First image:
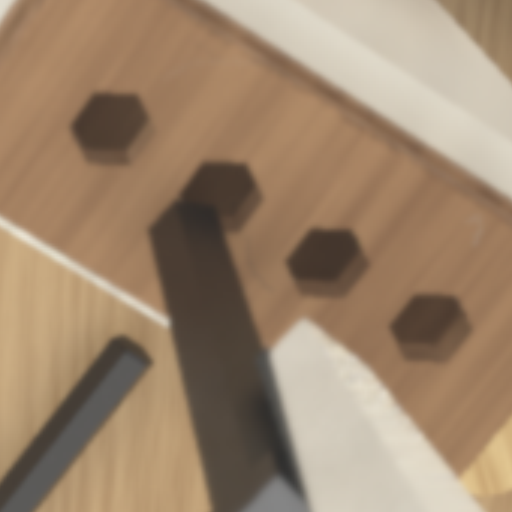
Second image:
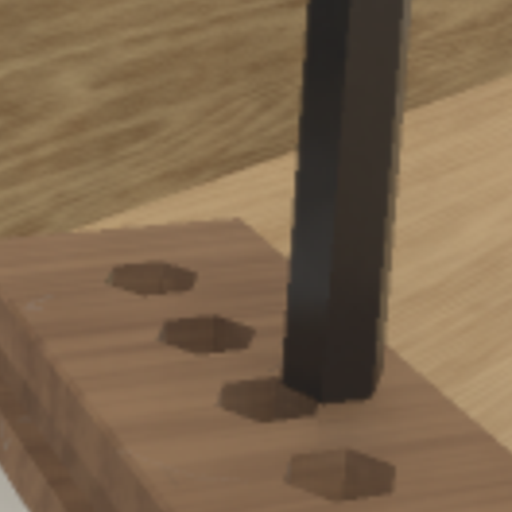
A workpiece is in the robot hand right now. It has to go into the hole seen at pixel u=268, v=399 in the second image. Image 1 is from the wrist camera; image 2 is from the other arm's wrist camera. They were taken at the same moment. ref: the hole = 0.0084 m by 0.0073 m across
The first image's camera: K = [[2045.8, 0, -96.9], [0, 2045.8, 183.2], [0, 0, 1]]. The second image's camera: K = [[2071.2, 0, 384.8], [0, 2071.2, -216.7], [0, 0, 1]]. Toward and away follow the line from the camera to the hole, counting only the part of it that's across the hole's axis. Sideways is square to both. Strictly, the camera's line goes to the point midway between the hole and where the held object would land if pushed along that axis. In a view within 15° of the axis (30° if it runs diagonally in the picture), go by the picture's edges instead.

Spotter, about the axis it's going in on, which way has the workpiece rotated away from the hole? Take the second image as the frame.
Clockwise

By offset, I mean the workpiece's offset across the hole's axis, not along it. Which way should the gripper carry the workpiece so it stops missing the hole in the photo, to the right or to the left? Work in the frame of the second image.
It should carry it to the left.

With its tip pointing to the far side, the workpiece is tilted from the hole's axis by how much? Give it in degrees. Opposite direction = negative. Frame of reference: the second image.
4

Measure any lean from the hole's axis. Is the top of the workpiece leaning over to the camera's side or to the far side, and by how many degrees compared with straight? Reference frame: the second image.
To the camera's side, 4 degrees.

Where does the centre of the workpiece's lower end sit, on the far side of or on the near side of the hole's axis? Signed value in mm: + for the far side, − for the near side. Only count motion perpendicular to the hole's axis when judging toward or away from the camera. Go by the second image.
1

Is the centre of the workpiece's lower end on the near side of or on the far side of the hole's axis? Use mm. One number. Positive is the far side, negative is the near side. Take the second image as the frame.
1
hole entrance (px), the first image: [221, 197]
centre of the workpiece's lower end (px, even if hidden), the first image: [187, 234]
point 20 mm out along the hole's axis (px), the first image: [253, 278]
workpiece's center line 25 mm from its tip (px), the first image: [214, 329]
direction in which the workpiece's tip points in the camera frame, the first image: [0.04, -0.30, 0.95]
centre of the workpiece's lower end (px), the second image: [331, 383]
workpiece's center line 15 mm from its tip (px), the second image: [346, 190]
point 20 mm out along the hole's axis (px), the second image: [286, 133]
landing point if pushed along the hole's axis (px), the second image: [331, 396]
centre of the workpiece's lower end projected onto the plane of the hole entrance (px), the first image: [185, 230]
